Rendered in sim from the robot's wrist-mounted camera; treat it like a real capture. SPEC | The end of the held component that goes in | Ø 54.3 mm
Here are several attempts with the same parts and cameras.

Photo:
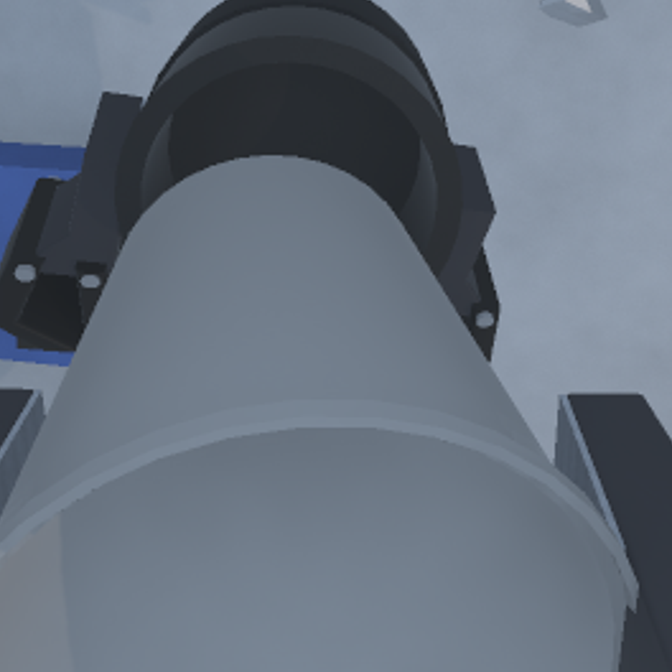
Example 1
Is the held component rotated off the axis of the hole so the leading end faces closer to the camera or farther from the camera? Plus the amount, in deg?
farther, 1 degree
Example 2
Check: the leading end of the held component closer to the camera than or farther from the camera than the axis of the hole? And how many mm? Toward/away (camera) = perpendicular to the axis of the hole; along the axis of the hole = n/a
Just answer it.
farther, 6.8 mm
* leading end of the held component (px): (268, 296)
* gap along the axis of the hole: 23.4 mm

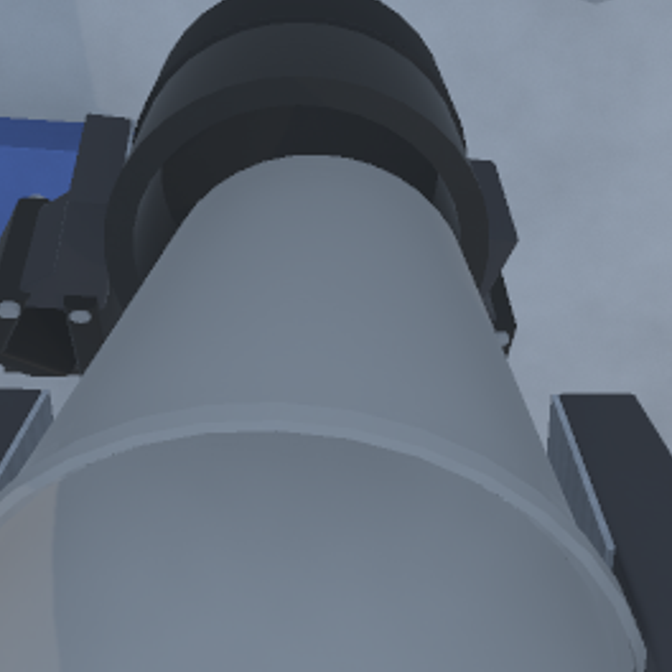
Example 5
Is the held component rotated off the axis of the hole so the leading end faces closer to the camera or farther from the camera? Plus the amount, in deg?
farther, 6 degrees
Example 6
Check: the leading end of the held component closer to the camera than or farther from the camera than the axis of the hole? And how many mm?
farther, 3.5 mm
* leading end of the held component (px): (315, 295)
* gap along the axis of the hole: 7.7 mm

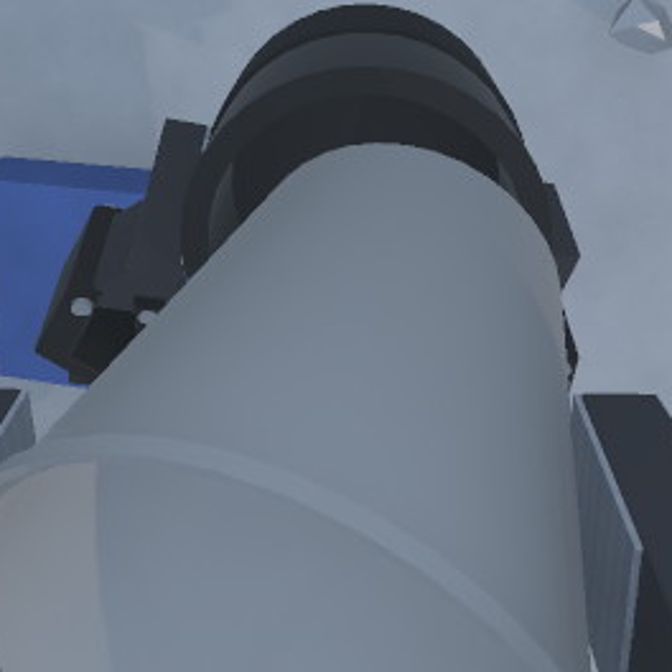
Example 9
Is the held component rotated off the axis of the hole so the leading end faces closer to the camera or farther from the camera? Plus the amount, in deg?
closer, 6 degrees
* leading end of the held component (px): (399, 283)
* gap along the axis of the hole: 13.7 mm

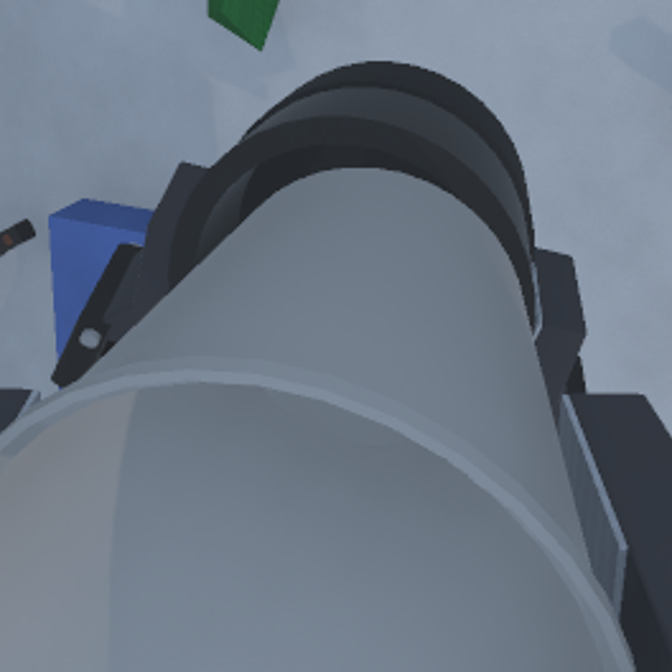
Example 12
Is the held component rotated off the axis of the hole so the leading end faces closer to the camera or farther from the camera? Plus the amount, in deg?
closer, 2 degrees
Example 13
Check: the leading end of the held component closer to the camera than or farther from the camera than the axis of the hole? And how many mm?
closer, 4.2 mm
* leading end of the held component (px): (368, 312)
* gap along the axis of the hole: 9.0 mm

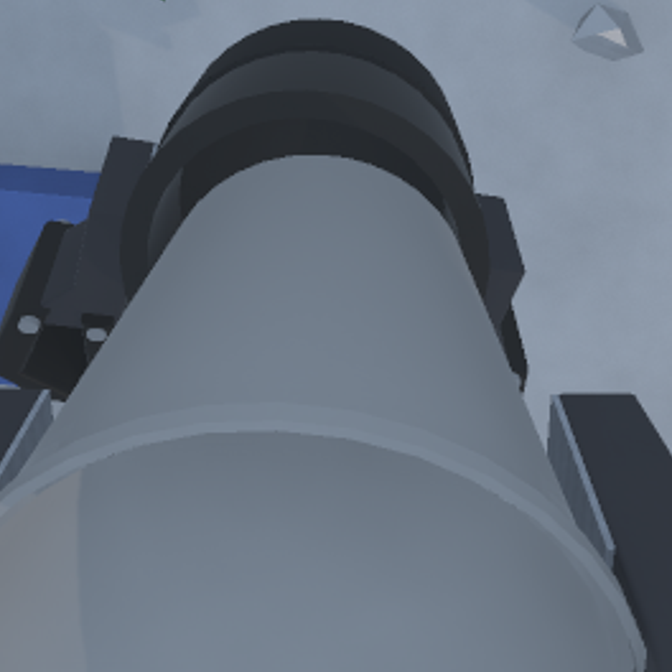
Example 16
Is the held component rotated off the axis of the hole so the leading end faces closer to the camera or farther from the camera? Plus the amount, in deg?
closer, 1 degree
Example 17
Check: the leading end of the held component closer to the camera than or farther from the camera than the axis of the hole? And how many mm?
closer, 1.1 mm
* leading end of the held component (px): (315, 295)
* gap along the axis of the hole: 11.2 mm

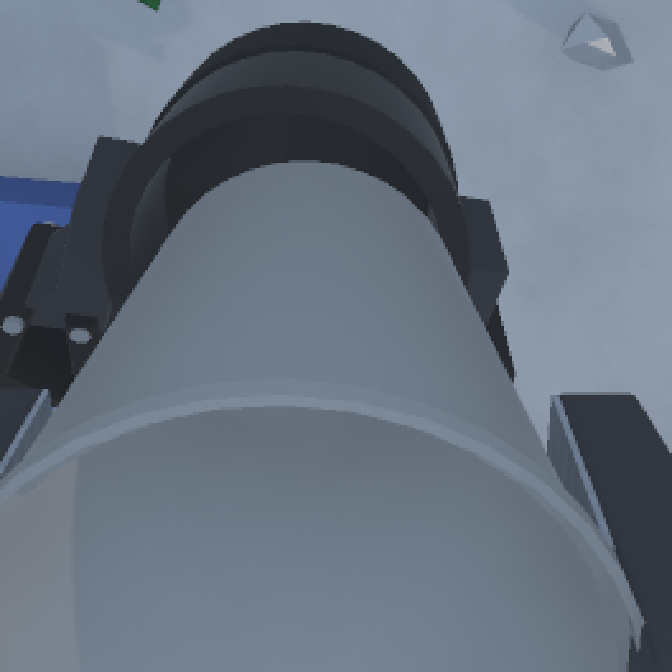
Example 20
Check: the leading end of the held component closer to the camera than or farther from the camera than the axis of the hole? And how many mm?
farther, 1.0 mm
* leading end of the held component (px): (305, 303)
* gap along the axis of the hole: 11.7 mm

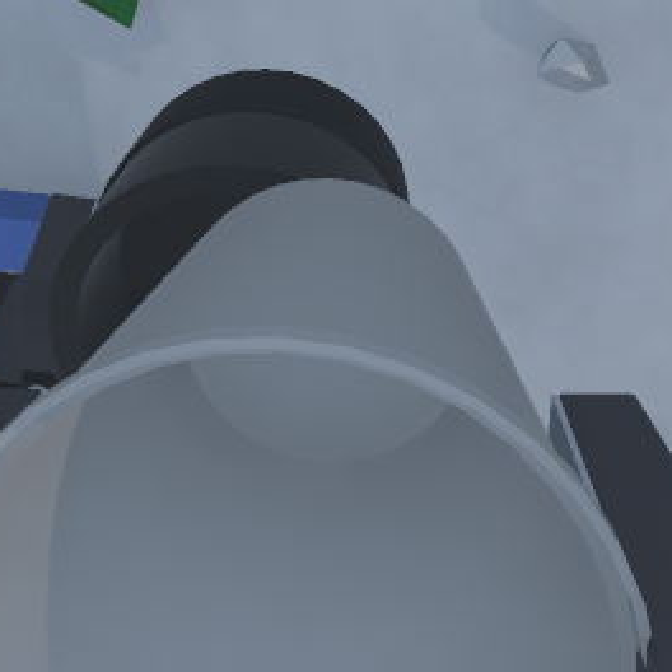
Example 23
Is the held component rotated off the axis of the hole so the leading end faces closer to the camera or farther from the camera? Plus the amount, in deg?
farther, 8 degrees
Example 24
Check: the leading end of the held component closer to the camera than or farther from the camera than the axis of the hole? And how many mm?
closer, 10.8 mm
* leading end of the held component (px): (326, 324)
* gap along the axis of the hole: 7.1 mm

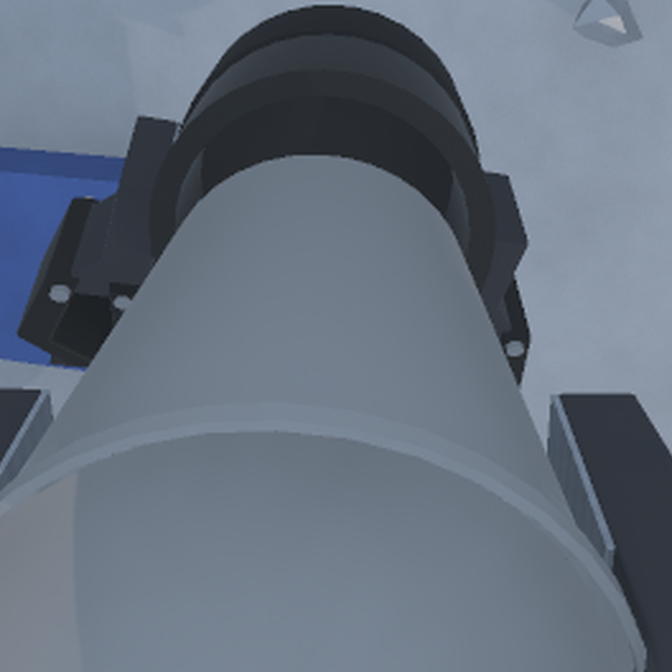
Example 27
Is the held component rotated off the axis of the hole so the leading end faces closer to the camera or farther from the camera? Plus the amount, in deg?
0 degrees
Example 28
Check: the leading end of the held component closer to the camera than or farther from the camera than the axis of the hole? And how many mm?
0.0 mm
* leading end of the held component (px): (315, 295)
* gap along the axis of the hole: 21.9 mm
